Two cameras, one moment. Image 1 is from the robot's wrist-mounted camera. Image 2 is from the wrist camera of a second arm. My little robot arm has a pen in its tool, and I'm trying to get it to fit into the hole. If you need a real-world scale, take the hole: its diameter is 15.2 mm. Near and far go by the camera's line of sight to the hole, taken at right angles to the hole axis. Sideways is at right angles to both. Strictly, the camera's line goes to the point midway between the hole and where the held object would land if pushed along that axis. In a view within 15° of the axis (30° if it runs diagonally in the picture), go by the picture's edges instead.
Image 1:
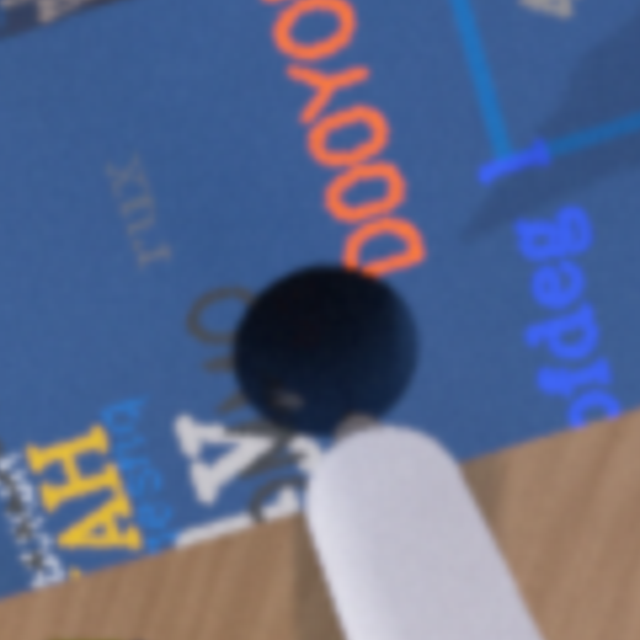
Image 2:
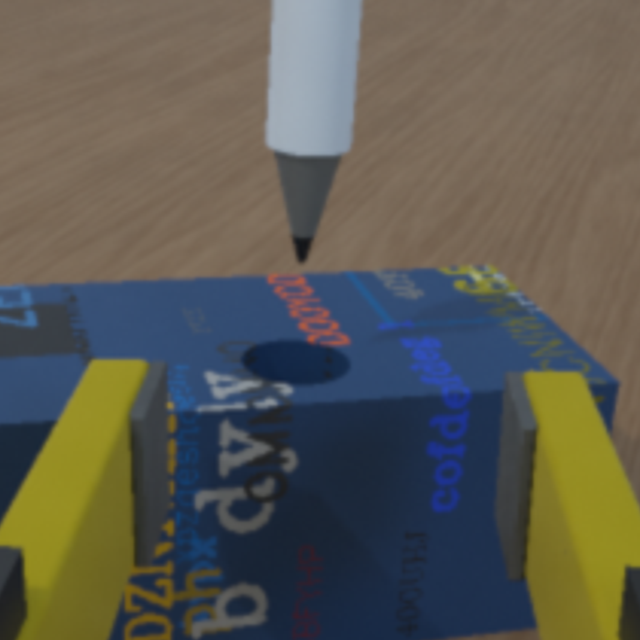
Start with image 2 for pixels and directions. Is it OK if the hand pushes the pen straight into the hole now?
Yes. It's lined up and straight, so slide it straight in.
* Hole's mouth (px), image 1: (325, 351)
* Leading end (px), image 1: (351, 416)
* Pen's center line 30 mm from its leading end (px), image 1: (418, 581)
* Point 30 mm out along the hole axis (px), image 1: (383, 494)
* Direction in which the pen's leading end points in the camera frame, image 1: [0.08, -0.34, 0.94]
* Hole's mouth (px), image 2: (295, 361)
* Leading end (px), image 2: (301, 262)
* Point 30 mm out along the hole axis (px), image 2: (308, 150)
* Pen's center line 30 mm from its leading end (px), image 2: (315, 35)
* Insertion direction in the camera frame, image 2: [-0.06, 0.90, 0.43]
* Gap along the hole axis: 15 mm
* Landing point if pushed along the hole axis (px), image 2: (295, 361)
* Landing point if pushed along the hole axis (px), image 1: (324, 351)
